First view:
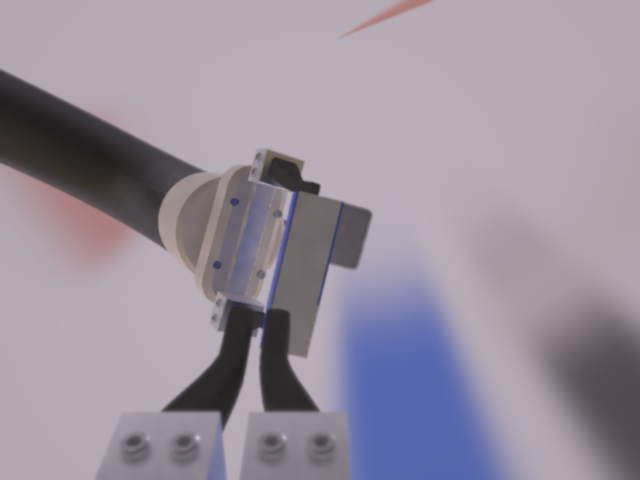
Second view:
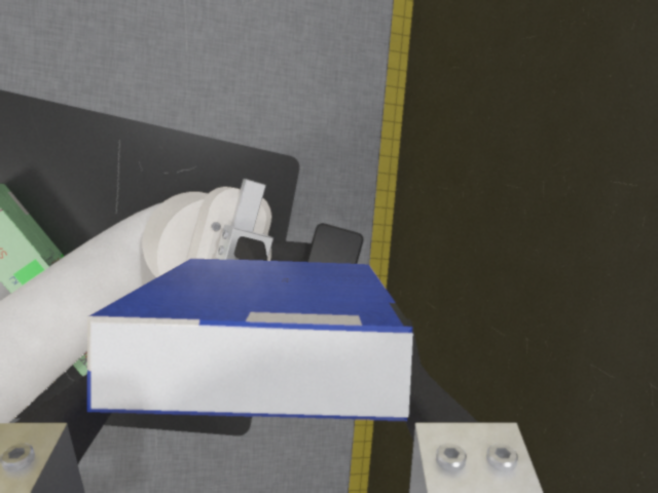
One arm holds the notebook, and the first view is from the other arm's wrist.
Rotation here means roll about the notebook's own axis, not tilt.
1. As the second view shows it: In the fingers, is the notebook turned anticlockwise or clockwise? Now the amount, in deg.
clockwise, 2 degrees
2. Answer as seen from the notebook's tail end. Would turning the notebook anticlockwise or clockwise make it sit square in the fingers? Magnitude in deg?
anticlockwise, 2 degrees
